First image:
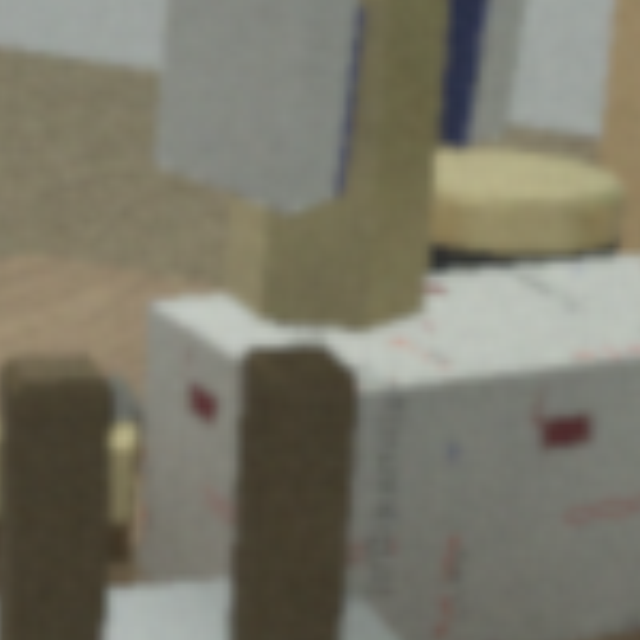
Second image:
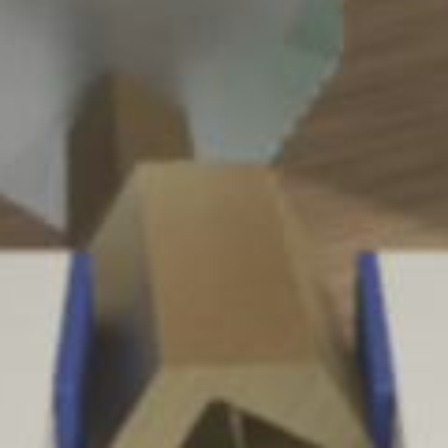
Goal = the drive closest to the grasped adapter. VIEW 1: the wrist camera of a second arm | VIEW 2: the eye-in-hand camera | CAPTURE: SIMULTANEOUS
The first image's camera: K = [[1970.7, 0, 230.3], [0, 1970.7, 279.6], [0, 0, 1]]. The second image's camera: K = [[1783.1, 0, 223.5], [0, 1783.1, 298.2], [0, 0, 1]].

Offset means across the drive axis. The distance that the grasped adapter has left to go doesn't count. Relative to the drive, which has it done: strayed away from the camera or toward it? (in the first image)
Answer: away

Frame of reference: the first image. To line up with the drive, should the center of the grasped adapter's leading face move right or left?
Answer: left

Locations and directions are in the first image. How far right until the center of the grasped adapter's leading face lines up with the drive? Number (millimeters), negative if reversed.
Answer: -2.7
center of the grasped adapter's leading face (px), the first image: (324, 304)
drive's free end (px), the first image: (300, 355)
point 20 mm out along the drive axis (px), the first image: (309, 206)
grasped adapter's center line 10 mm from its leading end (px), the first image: (328, 232)
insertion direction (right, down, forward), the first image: [-0.05, 0.96, 0.27]
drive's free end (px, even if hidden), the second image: (138, 254)
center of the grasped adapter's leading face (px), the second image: (200, 257)
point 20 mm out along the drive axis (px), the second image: (145, 330)
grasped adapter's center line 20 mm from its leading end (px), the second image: (213, 336)
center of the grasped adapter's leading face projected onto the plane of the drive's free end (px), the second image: (197, 239)
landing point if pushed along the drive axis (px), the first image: (321, 342)
